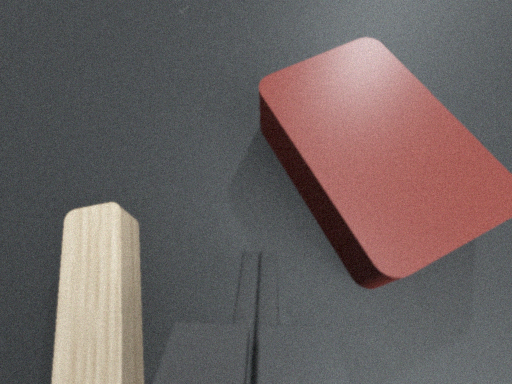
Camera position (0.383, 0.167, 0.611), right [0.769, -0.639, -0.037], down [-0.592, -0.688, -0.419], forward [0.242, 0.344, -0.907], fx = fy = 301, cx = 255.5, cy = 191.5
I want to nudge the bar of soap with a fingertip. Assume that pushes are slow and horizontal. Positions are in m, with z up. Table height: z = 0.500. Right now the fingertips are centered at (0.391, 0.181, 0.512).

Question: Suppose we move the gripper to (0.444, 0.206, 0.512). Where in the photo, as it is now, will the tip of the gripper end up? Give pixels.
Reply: (323, 136)

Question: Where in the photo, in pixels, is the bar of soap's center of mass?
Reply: (367, 153)

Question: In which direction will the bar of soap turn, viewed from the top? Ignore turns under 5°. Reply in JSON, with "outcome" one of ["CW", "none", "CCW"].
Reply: {"outcome": "CW"}

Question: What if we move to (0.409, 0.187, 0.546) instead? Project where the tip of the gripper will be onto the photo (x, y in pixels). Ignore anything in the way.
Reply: (296, 184)
